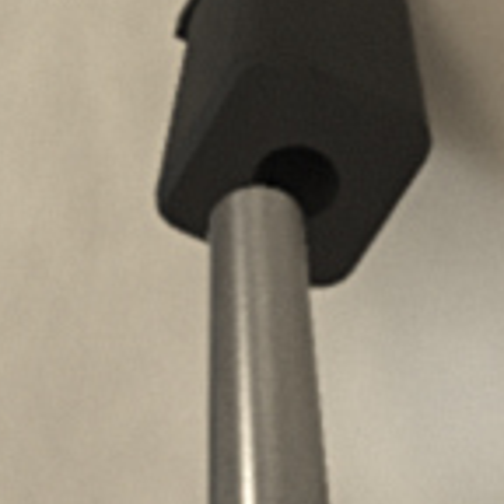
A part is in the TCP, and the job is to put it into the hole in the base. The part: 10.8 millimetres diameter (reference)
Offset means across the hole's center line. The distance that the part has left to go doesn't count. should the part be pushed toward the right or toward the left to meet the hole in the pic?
toward the right
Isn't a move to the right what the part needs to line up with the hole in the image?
Yes
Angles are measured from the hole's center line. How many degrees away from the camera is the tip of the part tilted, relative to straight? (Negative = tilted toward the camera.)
-6°
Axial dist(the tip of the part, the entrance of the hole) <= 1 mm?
no
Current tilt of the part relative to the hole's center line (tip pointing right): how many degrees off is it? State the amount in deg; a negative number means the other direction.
-4
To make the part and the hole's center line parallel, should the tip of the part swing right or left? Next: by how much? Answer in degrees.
right, 4 degrees
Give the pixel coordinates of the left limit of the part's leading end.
x=218, y=218
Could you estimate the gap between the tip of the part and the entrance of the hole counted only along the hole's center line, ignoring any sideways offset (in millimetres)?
16.8 mm
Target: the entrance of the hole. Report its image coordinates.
x=295, y=183
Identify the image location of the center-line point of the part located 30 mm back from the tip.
x=266, y=443
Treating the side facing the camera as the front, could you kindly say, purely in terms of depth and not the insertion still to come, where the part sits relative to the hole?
In front of it
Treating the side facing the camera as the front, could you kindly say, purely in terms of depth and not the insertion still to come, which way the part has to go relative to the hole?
Toward the back
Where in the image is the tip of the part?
x=255, y=218
